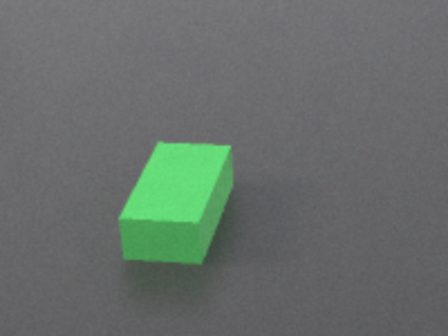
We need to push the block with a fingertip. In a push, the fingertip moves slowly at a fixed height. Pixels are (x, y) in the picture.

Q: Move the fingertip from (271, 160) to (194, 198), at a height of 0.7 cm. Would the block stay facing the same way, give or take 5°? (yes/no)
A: no
